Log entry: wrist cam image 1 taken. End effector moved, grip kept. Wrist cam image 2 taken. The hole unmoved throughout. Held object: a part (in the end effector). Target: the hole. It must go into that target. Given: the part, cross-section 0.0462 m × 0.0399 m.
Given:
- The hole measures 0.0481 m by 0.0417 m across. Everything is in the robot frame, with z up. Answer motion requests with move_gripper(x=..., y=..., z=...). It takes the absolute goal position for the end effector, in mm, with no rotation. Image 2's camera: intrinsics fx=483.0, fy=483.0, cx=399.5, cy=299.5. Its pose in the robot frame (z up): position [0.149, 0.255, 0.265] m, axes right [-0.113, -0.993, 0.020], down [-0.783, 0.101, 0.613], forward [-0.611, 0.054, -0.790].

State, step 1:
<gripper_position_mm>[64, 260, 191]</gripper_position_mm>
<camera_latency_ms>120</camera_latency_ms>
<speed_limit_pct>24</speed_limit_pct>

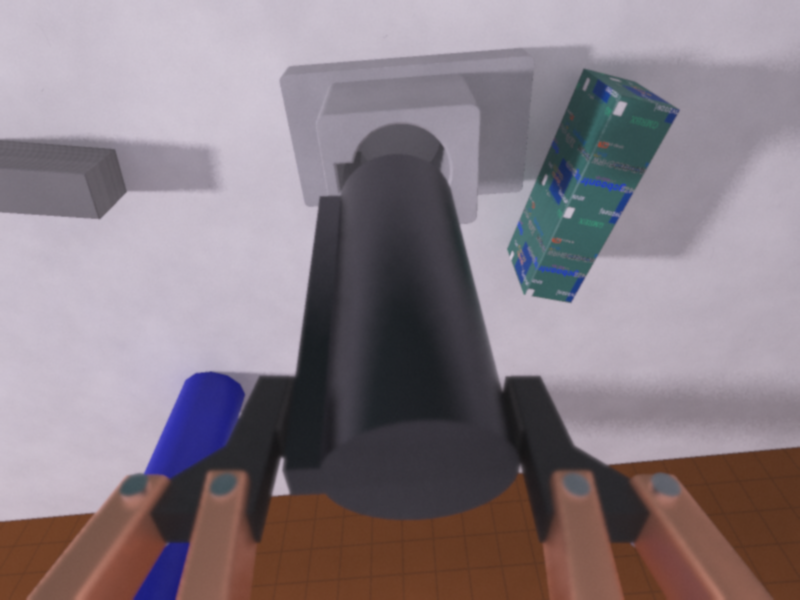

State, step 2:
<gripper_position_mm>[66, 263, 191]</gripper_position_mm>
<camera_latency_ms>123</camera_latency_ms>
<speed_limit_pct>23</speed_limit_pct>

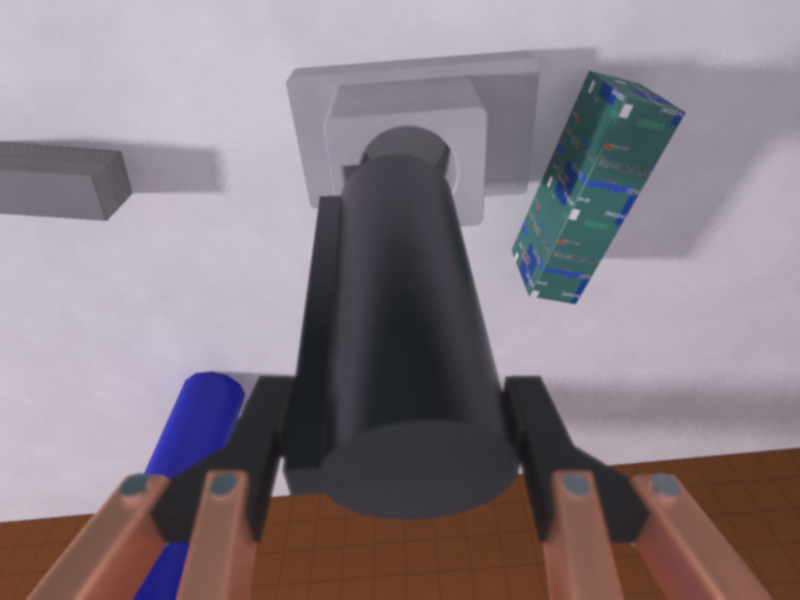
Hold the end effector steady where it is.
move_gripper(x=66, y=263, z=191)
